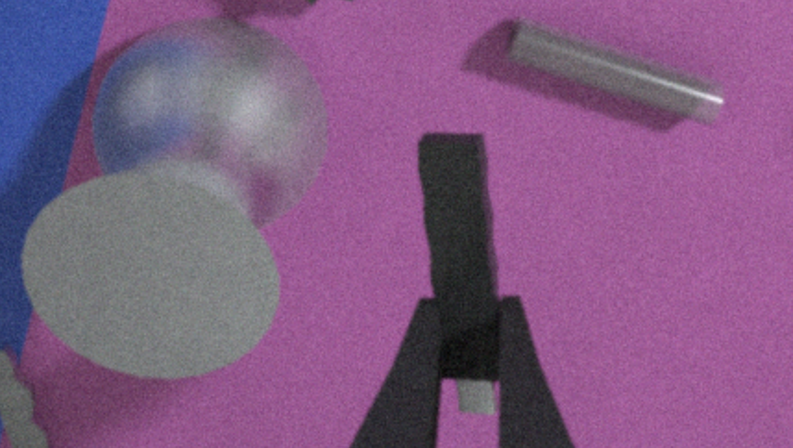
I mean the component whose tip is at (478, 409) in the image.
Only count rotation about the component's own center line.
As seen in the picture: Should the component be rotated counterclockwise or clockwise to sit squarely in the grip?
Counterclockwise
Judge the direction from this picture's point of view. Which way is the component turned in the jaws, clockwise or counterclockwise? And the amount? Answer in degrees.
13° clockwise
